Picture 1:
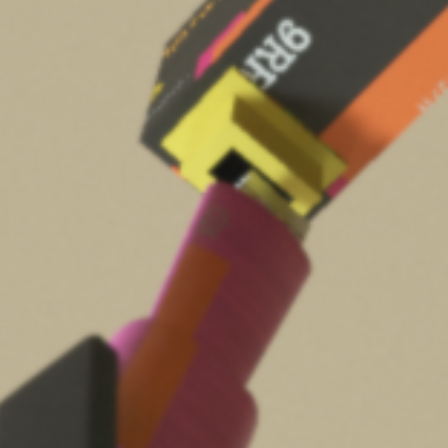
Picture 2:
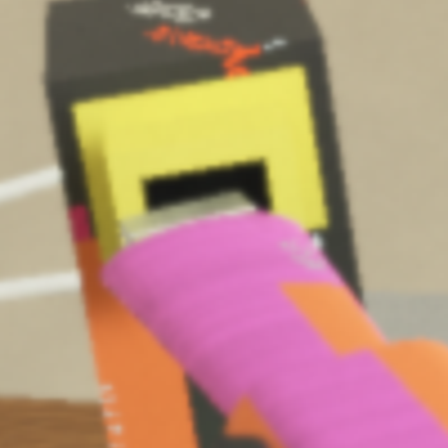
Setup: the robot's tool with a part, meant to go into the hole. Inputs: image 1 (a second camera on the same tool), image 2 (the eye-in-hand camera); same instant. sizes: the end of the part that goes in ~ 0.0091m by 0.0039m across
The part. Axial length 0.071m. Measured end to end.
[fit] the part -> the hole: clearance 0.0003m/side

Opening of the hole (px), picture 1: (250, 185)
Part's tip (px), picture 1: (270, 208)
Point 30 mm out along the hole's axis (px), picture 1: (234, 313)
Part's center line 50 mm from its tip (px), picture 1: (173, 399)
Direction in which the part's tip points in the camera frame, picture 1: [0.23, -0.41, 0.88]
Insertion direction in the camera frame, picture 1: [0.11, -0.52, 0.85]
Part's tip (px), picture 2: (182, 229)
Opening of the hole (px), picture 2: (207, 195)
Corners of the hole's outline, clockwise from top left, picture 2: (139, 178), (266, 156), (275, 212), (149, 234)
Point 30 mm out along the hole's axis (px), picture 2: (231, 317)
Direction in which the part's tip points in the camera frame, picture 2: [-0.28, -0.22, 0.93]
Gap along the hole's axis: 0.4 cm
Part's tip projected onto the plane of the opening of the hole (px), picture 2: (179, 214)
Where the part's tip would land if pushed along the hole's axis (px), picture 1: (272, 191)
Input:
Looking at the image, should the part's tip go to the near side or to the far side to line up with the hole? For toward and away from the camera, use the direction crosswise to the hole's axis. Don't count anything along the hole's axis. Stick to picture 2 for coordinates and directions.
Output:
Near side
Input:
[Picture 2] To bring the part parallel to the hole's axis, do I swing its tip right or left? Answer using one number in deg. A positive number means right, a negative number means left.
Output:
+9.3
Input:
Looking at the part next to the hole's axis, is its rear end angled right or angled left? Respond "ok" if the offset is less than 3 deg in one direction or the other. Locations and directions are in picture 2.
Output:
Right
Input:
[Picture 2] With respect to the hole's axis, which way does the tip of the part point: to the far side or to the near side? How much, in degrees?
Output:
Far side, 0.1 deg
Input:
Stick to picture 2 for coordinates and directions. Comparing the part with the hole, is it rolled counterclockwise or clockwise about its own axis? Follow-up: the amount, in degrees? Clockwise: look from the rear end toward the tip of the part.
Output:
Counterclockwise, 0.8 deg
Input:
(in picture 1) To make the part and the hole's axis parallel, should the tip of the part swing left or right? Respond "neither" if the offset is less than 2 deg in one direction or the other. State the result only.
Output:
Left
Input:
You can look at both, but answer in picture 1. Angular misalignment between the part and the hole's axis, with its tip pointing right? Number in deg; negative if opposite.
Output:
+7.6
